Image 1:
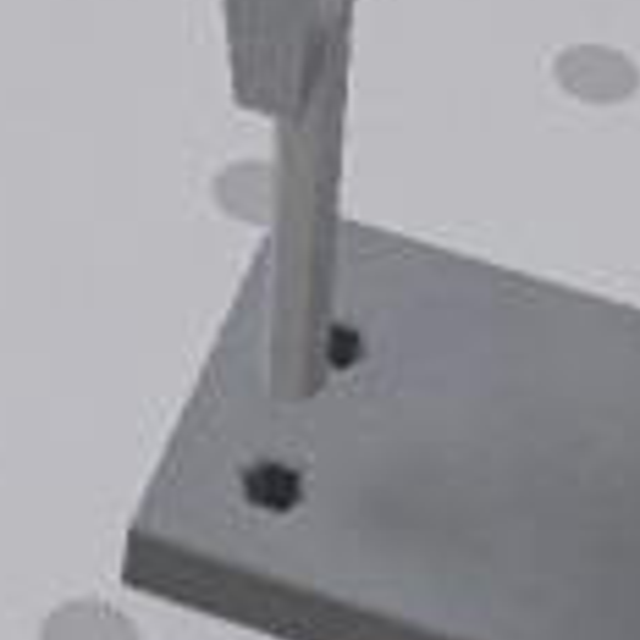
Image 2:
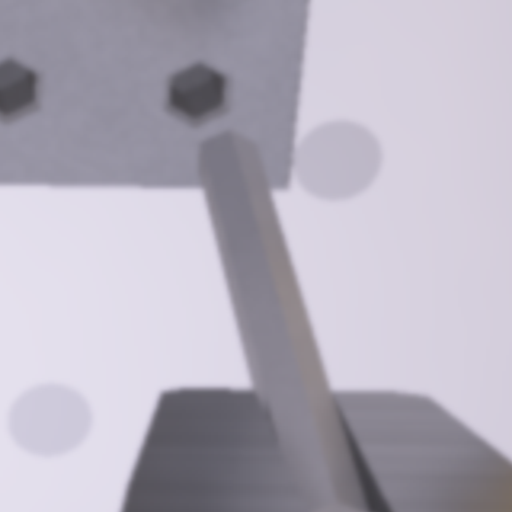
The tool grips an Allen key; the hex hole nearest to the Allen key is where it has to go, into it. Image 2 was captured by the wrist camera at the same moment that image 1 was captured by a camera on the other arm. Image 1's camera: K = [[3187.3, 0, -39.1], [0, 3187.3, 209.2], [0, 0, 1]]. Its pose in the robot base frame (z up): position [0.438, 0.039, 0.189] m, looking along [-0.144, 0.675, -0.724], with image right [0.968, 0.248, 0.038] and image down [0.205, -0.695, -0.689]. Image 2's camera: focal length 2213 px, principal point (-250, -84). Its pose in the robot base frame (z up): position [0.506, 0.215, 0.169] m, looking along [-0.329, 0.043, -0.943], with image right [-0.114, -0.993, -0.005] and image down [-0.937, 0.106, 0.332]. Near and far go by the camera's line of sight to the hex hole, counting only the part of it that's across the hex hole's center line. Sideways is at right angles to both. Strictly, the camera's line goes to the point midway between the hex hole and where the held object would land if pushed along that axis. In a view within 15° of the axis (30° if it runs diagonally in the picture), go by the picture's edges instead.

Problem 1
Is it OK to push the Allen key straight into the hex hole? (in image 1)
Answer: No. Swing the Allen key's back end 4 degrees right and 4 degrees toward the camera, pivoting on its tip. Then slide it straight in.
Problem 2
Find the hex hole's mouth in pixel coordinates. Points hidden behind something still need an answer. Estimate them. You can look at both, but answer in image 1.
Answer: (276, 483)
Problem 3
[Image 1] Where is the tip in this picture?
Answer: (293, 382)
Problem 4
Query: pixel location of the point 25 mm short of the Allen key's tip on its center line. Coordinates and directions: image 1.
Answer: (309, 113)
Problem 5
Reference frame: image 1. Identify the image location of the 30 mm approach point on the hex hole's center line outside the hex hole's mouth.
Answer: (325, 200)
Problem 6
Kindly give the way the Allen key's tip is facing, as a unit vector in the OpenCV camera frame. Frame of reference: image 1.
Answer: [0.03, 0.74, 0.67]
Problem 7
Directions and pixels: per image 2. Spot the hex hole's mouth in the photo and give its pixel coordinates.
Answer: (198, 93)
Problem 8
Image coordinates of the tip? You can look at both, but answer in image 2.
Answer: (226, 154)
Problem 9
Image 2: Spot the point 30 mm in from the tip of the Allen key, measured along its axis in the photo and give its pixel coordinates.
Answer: (294, 400)
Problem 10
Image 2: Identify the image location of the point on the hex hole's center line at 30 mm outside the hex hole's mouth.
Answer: (281, 276)
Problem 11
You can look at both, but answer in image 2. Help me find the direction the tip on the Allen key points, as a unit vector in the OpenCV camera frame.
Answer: [0.05, -0.41, 0.91]
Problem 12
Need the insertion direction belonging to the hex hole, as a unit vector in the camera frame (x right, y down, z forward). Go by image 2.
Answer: [0.01, -0.33, 0.94]
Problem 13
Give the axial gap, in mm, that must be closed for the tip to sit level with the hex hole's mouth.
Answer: 11.3 mm
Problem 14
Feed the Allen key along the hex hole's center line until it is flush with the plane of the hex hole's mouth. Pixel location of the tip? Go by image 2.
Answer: (198, 93)
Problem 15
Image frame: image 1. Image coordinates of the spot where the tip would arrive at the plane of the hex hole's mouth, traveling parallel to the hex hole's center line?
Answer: (275, 482)
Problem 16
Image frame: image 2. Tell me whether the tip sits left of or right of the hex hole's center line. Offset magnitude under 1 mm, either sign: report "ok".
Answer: ok
